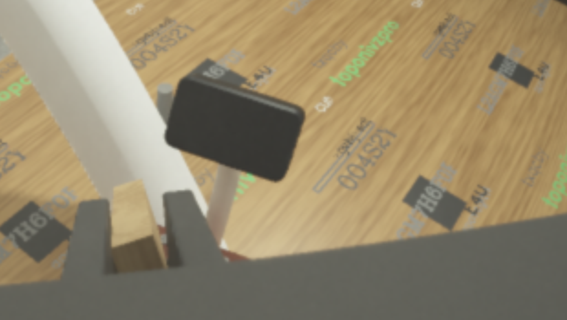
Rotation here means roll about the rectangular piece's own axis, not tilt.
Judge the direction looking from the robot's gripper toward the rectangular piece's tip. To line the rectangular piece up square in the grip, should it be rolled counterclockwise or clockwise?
Clockwise
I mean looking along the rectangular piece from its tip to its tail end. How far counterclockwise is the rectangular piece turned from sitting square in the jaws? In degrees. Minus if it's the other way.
-12
